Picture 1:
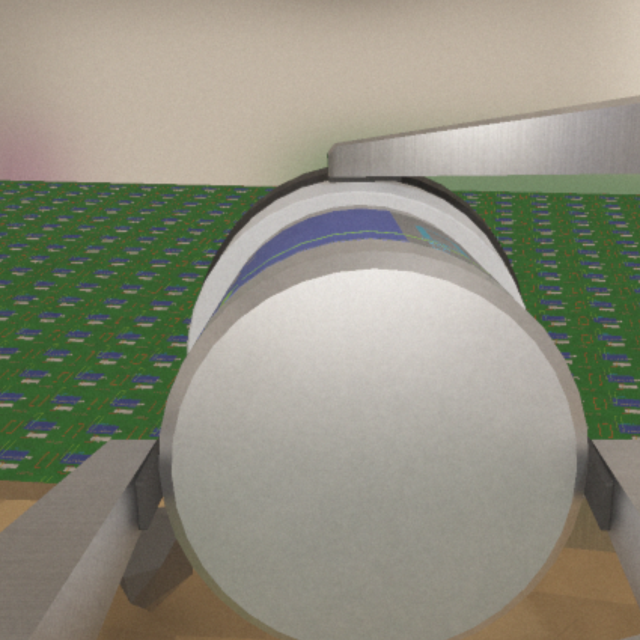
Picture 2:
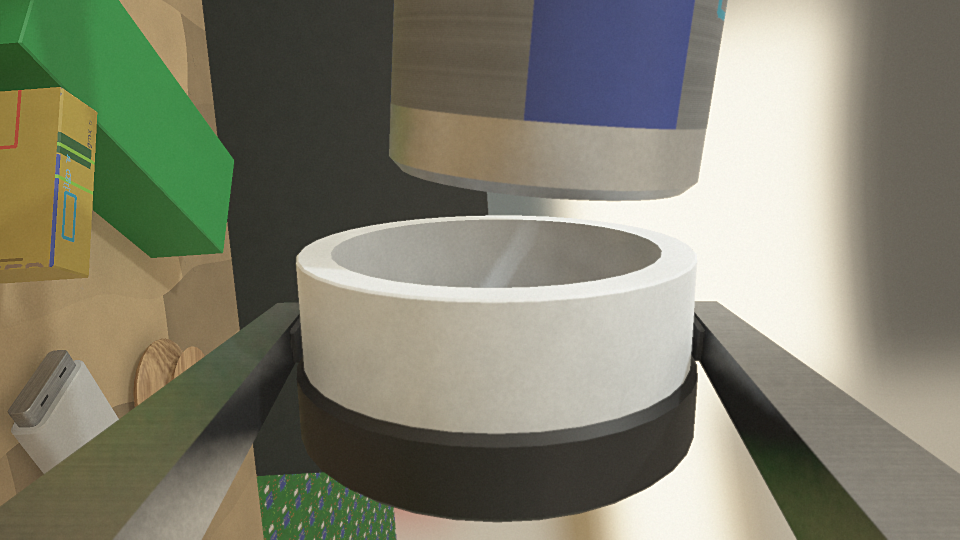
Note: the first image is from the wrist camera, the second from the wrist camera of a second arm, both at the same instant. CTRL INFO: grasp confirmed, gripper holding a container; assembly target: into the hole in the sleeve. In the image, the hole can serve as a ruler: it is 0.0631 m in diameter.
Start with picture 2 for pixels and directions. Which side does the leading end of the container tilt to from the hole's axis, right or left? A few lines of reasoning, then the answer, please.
Leading end at (540, 174)
20 mm back along its center line: (551, 64)
If it were straight, that would be at (541, 64)
The difference has a component of 9.2 px right
At about 5.51 px/mm, that's 9.2 / 5.51 = 1.7 mm
Its back end leans asin(1.7 / 20) = 5° that way, so its leading end points left
Final answer: left
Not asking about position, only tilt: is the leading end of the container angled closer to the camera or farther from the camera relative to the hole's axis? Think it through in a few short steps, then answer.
If it were straight, the container would be seen about 84° from end-on
It's seen about 82° from end-on
Its back end leans 84 - 82 = 2° closer to the camera, so its leading end points farther from the camera
Final answer: farther
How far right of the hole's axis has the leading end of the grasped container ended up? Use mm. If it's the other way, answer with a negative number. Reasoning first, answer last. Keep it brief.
Leading end at (540, 174), hole at (495, 245)
Gap along the axis ≈ 13.8 mm
Pushed straight in, it lands at (539, 245)
Its miss has a component of 44.2 px right
Scale that way ≈ 5.13 px/mm
Offset = 44.2 / 5.13 = 8.6 mm
Final answer: 8.6
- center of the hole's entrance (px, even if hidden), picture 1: (359, 365)
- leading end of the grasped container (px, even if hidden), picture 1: (359, 346)
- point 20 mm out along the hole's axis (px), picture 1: (358, 396)
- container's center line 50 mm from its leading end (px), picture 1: (368, 416)
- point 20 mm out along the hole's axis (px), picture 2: (495, 141)
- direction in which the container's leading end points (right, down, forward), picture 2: [-0.07, 0.96, 0.28]
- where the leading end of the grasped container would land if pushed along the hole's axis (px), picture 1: (360, 327)
